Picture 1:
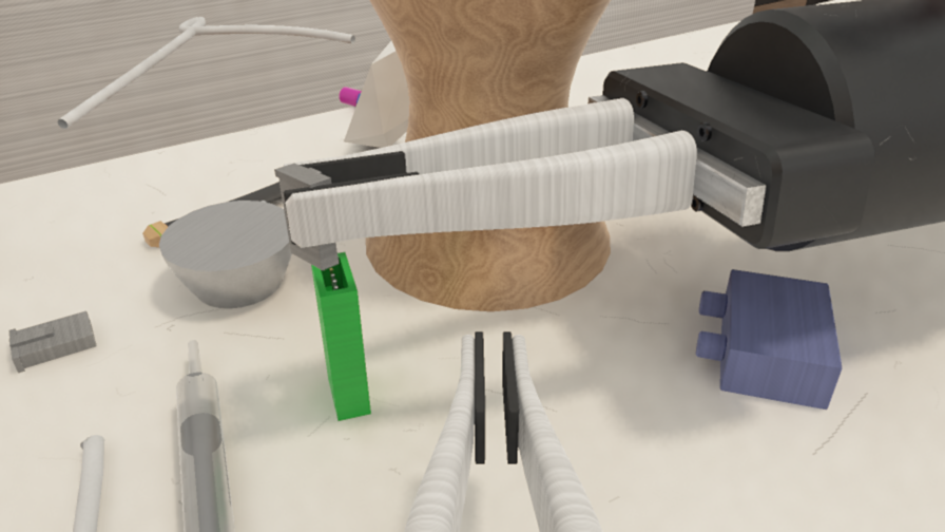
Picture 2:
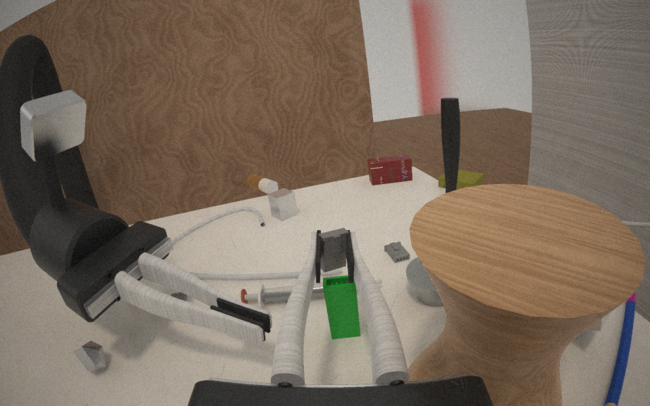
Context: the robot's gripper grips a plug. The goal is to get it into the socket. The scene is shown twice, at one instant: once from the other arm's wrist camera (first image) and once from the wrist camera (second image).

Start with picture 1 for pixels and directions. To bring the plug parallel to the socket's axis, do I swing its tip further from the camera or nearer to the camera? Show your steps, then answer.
Tip at (314, 258)
20 mm back along its center line: (304, 187)
If it were straight, that would be at (304, 192)
The difference has a component of 4.9 px further from the camera
At about 1.91 px/mm, that's 4.9 / 1.91 = 2.6 mm
Its tail end leans asin(2.6 / 20) = 7° that way, so its tip points nearer to the camera
Answer: further
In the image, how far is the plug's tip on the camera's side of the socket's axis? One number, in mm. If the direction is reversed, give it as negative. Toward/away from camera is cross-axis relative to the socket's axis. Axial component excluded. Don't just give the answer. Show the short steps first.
Picture 1: tip at (314, 258), socket at (333, 273)
Picture 2: tip at (333, 267), socket at (339, 281)
Let g be the gap along the axis, d the offset away from picture 1's camera, and s the offset to the right in picture 1
s ≈ -4.3 mm
In picture 1 it looks 4.5 mm out along the axis: 0.82 g + 0.57 d + 0.01 s = 4.5
In picture 2 it looks -2.3 mm across the axis (right is positive): 0.99 d - 0.11 s = -2.3
Solving: g = 7.5 mm, d = -2.8 mm
Answer: +2.8
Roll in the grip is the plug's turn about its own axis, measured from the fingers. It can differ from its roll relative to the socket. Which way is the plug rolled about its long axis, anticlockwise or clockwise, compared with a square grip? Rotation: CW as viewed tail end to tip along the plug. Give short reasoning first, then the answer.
Across its tip, its midline runs from (305, 262) to (323, 255)
Square in the fingers, that would run from (304, 260) to (324, 256)
So it's rolled about 27° anticlockwise
Answer: anticlockwise
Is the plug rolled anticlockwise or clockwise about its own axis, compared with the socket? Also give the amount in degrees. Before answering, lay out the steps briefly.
Across its tip, its midline runs from (305, 262) to (323, 255)
Matched to the socket, that would run from (304, 260) to (324, 256)
So it's rolled about 27° anticlockwise
Answer: anticlockwise, 27°
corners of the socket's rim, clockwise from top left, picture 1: (318, 260), (339, 256), (349, 287), (326, 291)
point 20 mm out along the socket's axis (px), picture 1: (324, 210)
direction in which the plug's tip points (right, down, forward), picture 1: [0.04, 0.89, 0.46]
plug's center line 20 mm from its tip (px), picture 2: (333, 238)
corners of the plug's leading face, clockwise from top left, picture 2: (320, 268), (341, 261), (346, 266), (324, 273)
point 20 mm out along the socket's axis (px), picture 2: (335, 253)
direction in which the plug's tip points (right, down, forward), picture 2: [0.00, 0.92, 0.40]
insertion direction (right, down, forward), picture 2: [0.13, 0.91, 0.39]
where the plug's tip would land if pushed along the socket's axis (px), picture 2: (334, 277)
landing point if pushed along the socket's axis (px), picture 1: (317, 281)
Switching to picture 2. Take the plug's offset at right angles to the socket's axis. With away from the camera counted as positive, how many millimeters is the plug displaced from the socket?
4.6 mm
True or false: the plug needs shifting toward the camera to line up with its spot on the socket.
True
